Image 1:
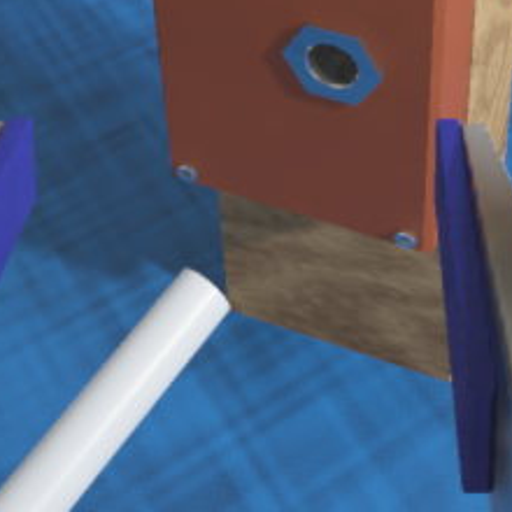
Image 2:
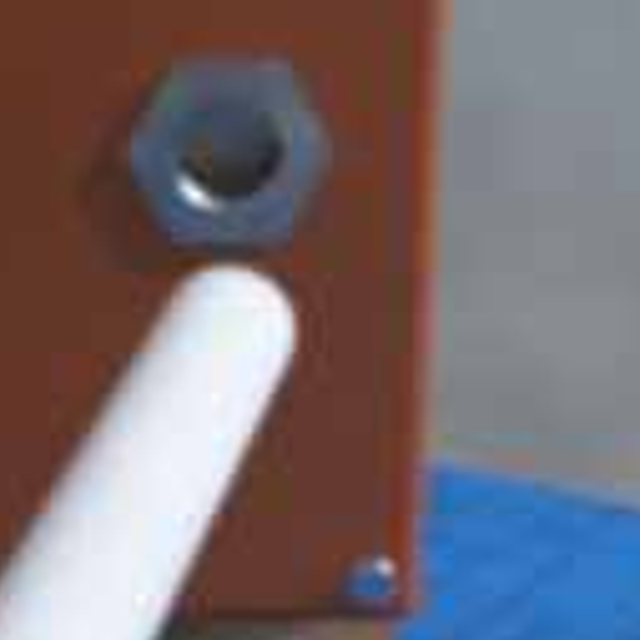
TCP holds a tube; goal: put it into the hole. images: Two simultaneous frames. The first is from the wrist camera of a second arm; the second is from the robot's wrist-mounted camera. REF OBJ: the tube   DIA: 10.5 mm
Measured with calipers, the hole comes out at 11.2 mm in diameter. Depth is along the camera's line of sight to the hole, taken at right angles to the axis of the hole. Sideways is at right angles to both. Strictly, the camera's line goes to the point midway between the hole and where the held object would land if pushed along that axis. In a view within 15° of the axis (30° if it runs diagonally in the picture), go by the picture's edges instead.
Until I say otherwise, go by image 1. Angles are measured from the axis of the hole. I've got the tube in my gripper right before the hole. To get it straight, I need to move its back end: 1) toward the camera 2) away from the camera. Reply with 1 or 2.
1
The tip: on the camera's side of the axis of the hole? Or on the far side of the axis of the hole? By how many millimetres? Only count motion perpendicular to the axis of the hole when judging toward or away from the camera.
Far side, 5.1 mm
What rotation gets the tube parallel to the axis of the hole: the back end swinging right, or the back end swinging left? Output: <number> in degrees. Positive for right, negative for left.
11
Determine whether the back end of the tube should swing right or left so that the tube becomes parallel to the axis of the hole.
Right
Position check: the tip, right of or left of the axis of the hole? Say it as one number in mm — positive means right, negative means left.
-0.6
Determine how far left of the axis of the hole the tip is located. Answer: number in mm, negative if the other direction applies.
0.6
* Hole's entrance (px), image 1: (331, 66)
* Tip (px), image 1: (206, 289)
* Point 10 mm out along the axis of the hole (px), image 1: (312, 100)
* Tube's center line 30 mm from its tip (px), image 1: (84, 438)
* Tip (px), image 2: (230, 326)
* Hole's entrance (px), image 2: (229, 152)
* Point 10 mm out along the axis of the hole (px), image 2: (234, 170)
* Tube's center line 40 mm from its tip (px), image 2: (88, 588)
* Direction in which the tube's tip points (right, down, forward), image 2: [0.26, -0.42, 0.87]
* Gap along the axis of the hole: 53.1 mm
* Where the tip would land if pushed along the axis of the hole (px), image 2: (206, 195)
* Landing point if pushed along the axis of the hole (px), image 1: (321, 79)
